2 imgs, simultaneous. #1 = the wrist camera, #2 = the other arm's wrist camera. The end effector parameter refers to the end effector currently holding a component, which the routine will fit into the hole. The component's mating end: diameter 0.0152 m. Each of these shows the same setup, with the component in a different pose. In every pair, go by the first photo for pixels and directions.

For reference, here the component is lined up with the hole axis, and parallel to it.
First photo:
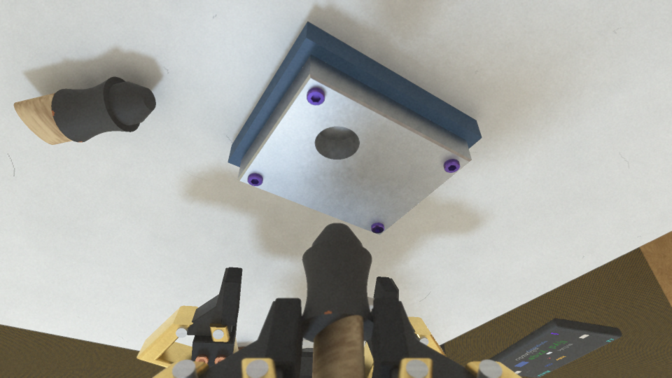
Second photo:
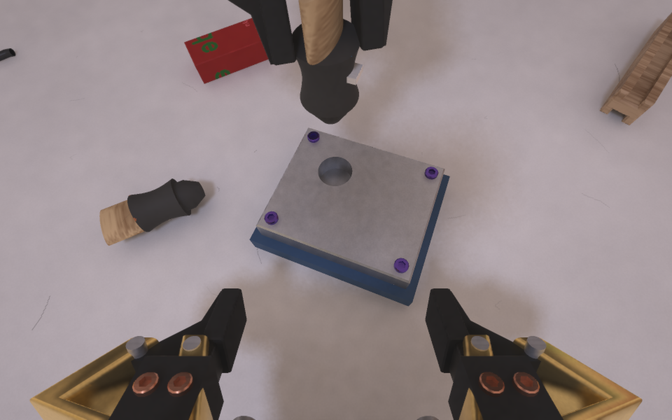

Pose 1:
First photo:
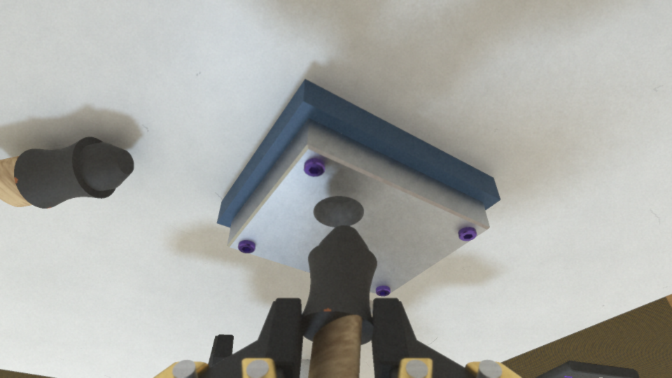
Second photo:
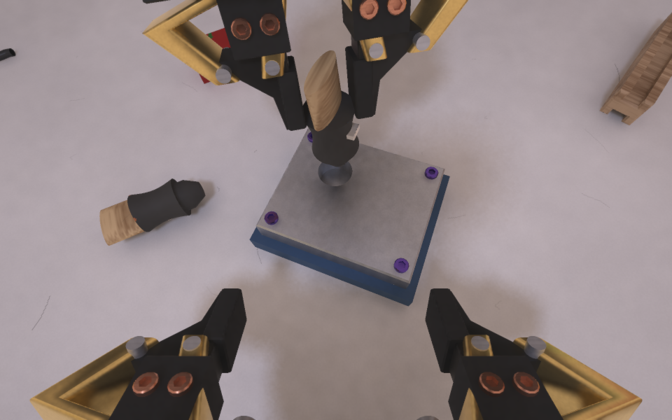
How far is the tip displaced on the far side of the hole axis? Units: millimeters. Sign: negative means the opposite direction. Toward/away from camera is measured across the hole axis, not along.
-0.4
